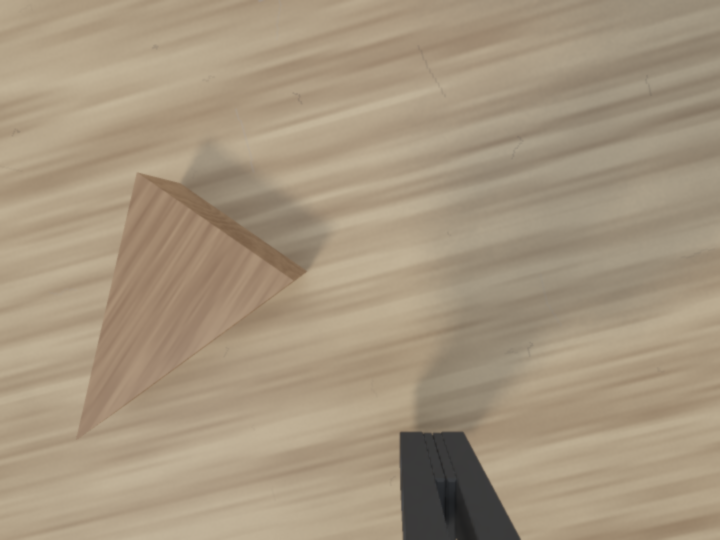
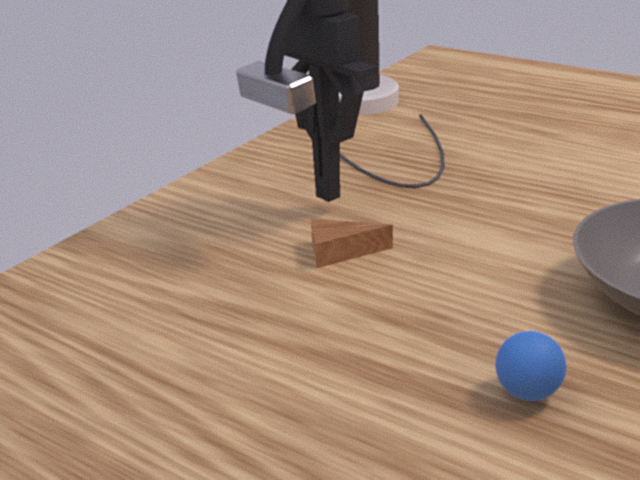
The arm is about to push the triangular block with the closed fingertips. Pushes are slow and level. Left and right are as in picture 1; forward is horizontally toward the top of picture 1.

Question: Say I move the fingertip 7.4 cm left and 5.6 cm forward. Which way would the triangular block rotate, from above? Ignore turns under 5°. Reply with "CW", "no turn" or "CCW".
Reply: CCW

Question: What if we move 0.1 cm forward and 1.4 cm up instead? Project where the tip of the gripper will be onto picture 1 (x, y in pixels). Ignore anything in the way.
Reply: [440, 488]
